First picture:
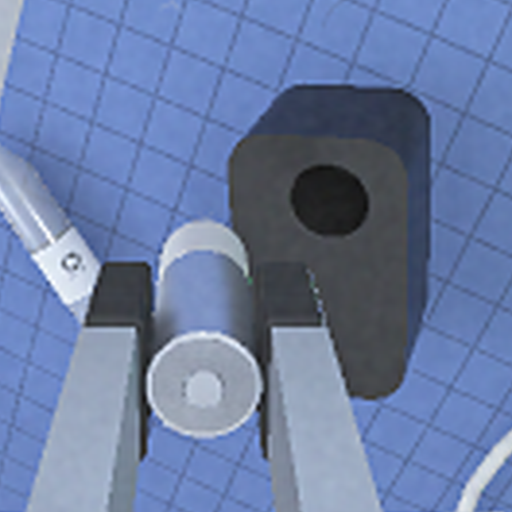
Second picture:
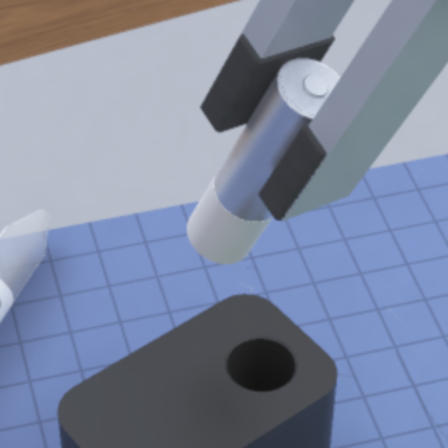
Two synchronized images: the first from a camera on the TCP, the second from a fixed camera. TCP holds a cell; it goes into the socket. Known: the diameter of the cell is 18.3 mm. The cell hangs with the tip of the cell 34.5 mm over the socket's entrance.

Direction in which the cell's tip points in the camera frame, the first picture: [0.00, -0.30, 0.95]
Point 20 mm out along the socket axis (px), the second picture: (263, 315)
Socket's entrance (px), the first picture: (328, 202)

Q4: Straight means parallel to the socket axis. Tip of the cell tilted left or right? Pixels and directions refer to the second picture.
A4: Left

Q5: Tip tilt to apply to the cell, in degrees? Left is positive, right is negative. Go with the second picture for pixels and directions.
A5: -20°
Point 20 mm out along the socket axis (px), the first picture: (308, 239)
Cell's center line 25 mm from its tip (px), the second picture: (252, 183)
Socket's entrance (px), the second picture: (261, 363)
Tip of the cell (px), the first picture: (203, 261)
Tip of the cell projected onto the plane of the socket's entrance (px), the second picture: (218, 321)
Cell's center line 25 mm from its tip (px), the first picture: (203, 300)

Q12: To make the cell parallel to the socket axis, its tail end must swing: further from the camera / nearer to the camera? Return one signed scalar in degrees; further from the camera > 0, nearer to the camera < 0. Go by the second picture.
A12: +9
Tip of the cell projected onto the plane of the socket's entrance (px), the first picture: (250, 197)

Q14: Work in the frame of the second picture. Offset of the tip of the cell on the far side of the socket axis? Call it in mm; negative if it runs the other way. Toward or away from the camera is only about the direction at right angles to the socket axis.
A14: +15
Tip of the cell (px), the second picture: (218, 235)
